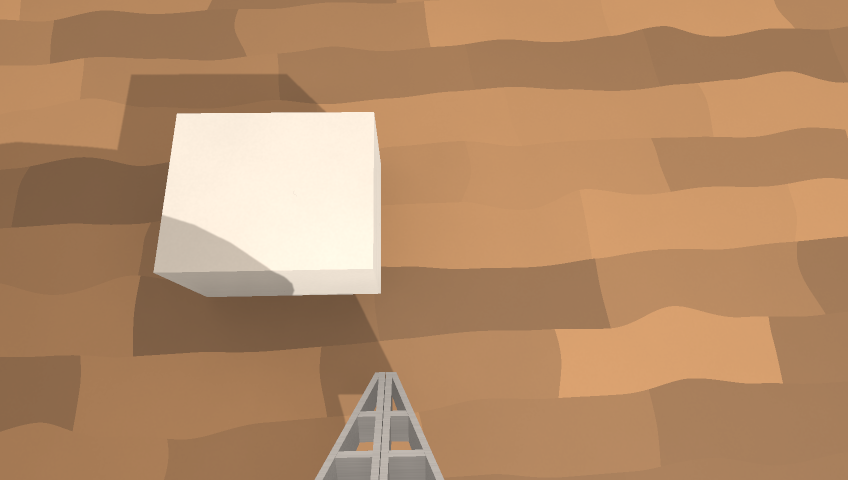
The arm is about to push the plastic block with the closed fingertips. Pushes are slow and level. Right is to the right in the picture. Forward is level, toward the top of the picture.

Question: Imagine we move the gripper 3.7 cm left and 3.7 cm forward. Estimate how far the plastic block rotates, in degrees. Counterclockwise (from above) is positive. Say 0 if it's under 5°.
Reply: -16
